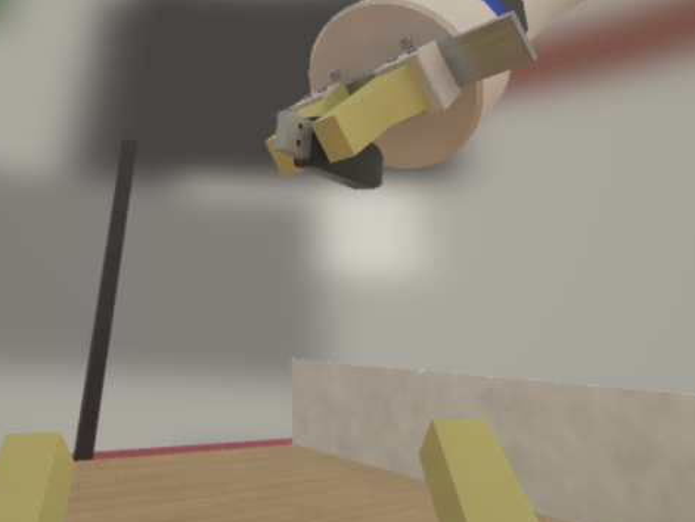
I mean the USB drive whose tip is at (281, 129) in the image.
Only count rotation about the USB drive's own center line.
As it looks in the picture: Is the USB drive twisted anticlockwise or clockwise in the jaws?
clockwise
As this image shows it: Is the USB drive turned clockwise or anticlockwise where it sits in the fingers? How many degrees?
10 degrees clockwise
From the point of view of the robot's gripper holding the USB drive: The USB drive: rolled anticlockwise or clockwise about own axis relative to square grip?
anticlockwise
